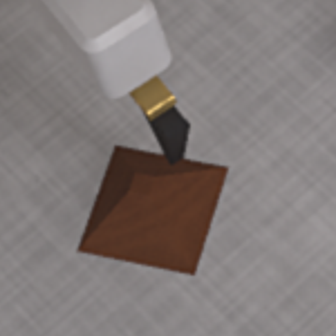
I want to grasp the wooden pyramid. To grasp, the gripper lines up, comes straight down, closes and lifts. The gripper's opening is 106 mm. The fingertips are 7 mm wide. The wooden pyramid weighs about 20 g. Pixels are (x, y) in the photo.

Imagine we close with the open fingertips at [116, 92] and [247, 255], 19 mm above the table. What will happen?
It slips out as the fingers close.
